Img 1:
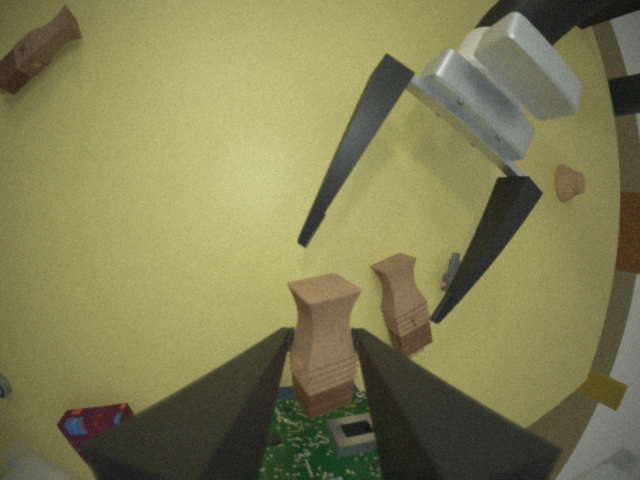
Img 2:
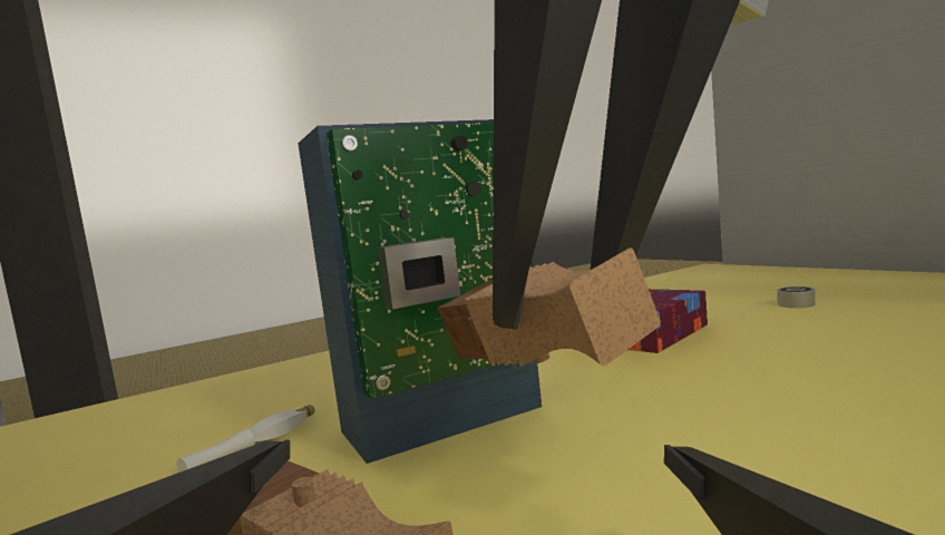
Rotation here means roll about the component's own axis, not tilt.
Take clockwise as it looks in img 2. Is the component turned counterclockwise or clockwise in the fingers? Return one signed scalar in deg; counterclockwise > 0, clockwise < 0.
30

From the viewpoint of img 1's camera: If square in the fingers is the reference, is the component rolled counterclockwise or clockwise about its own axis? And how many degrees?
counterclockwise, 30°

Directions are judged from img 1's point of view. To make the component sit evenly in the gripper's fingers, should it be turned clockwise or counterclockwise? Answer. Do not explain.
clockwise

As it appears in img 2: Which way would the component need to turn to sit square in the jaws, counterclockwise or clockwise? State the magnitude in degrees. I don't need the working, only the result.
clockwise, 30°
